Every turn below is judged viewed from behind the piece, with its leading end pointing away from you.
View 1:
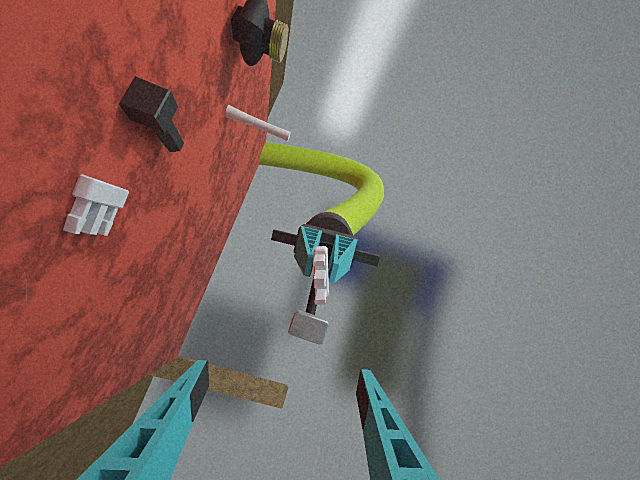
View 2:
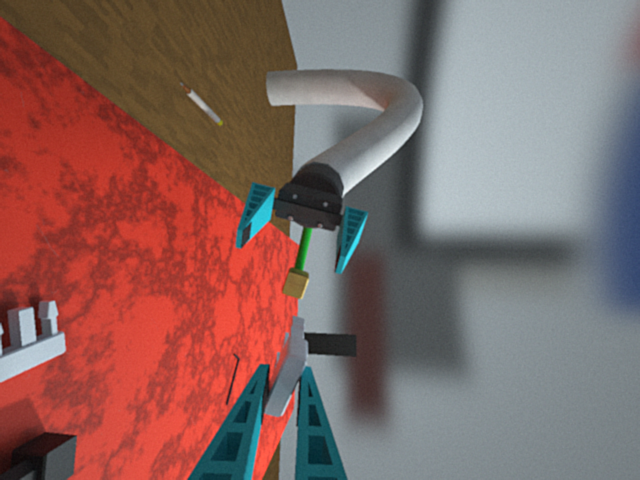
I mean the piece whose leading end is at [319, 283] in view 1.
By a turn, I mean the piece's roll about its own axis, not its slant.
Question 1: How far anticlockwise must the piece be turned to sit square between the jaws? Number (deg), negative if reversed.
16
